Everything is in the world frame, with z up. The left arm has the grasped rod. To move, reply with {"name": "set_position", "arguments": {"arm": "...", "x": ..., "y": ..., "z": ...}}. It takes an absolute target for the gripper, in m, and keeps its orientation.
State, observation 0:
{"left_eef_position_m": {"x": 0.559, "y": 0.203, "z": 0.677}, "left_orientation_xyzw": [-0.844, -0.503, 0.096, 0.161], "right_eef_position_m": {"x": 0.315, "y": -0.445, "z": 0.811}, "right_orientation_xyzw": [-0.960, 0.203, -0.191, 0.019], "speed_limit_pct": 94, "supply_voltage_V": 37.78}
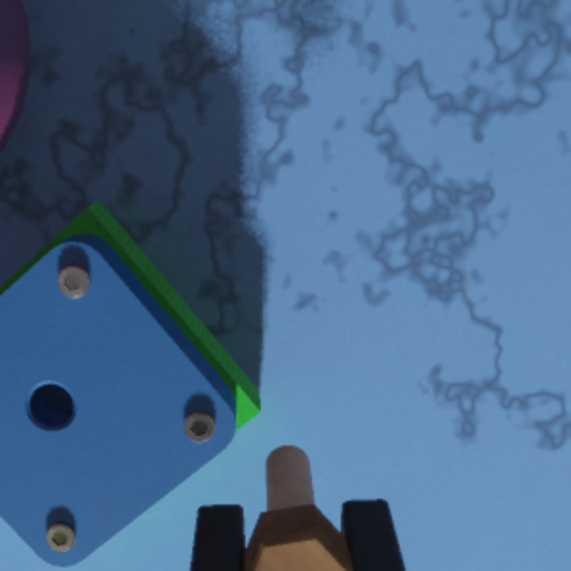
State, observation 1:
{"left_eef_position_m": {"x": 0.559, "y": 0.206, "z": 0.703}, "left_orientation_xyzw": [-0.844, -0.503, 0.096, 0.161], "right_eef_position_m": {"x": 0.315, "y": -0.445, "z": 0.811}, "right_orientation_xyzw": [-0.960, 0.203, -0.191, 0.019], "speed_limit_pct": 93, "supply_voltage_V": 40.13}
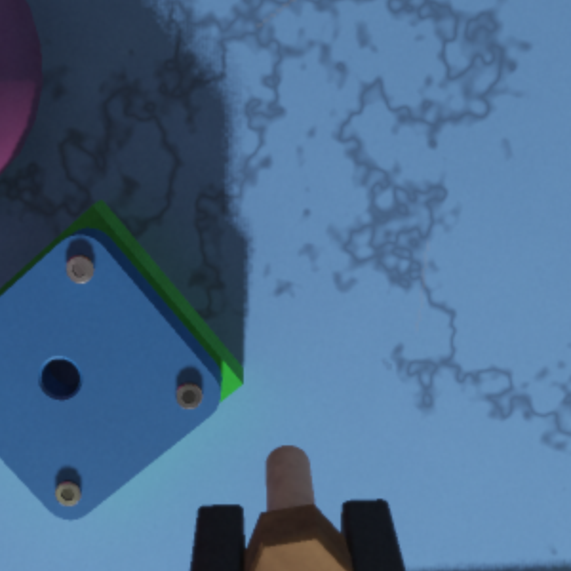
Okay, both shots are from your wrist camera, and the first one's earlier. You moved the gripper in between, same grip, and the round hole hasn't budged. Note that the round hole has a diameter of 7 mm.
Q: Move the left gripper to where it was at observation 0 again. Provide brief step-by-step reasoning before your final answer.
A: Now at {"x": 0.559, "y": 0.206, "z": 0.703}
Move by {"x": 0.000, "y": -0.003, "z": -0.026}
x: 0.559 + 0.000 = 0.559
y: 0.206 - 0.003 = 0.203
z: 0.703 - 0.026 = 0.677
Answer: {"name": "set_position", "arguments": {"arm": "left", "x": 0.559, "y": 0.203, "z": 0.677}}
